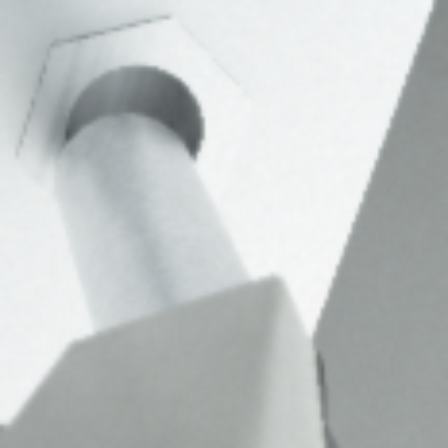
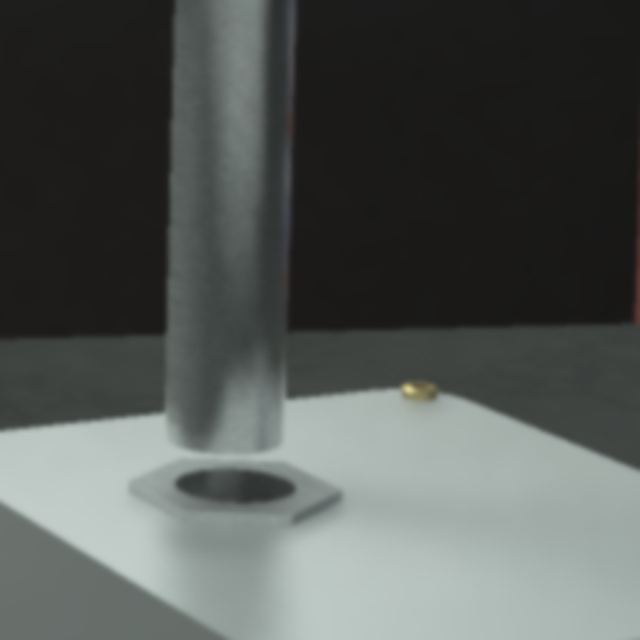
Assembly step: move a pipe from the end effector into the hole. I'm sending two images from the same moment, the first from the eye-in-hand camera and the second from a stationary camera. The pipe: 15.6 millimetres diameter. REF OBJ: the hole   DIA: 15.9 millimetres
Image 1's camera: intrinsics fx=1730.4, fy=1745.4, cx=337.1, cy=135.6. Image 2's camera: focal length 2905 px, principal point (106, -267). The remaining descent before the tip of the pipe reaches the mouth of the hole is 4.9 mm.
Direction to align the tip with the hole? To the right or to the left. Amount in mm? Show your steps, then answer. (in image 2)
Tip at (224, 438), hole at (235, 485)
Gap along the axis ≈ 4.9 mm
Pushed straight in, it lands at (222, 476)
Its miss has a component of 12.8 px to the left
Scale that way ≈ 7.66 px/mm
Offset = 12.8 / 7.66 = 1.7 mm
Final answer: 1.7 mm right

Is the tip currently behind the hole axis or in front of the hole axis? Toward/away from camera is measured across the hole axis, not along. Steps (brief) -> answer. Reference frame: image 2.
Image 2: tip at (224, 438), hole at (235, 485)
Image 1: tip at (124, 180), hole at (136, 131)
Let g be the gap along the axis, d the offset away from image 2's camera, and s the offset to the right in image 2
s ≈ -1.7 mm
In image 2 it looks 5.9 mm out along the axis: 0.96 g + 0.28 d = 5.9
In image 1 it looks -3.4 mm across the axis (right is positive): -0.95 d - 0.31 s = -3.4
Solving: g = 4.9 mm, d = 4.1 mm
Final answer: Behind
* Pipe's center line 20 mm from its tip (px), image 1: (151, 249)
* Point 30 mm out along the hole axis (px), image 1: (178, 228)
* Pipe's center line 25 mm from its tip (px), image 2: (229, 249)
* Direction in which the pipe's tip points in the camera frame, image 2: [-0.02, 1.00, 0.02]
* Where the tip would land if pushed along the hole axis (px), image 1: (118, 165)

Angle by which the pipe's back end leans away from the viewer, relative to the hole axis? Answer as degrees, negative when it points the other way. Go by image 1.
+1
